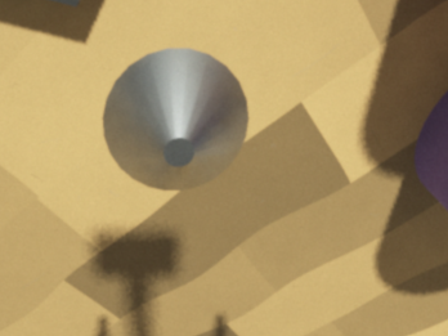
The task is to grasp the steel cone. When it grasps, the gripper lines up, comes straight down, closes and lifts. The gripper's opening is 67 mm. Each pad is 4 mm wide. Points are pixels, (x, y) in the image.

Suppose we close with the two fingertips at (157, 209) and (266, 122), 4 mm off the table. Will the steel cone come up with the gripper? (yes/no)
no
